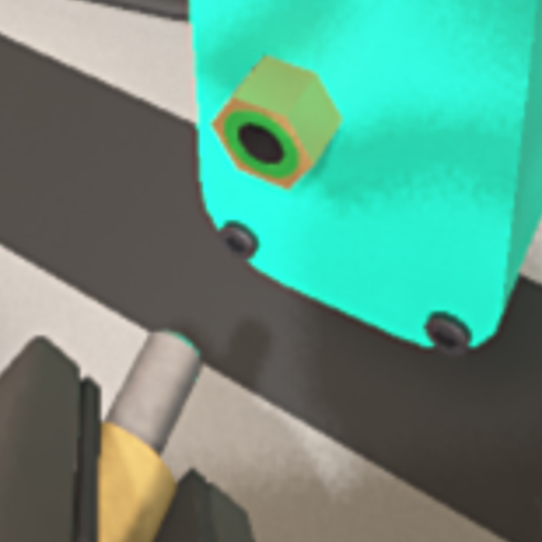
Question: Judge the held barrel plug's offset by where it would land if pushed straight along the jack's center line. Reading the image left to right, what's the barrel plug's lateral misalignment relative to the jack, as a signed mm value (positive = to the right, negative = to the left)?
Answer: +4 mm
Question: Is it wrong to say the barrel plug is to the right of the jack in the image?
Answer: No
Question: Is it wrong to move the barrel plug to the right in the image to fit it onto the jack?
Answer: Yes
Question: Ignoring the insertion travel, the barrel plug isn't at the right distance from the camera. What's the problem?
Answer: It's too close to the camera.
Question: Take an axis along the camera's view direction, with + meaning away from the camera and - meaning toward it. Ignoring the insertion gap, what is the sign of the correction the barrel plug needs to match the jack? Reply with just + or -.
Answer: +
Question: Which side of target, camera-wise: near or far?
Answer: Near.
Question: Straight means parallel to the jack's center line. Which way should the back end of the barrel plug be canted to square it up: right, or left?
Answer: It should be canted left.
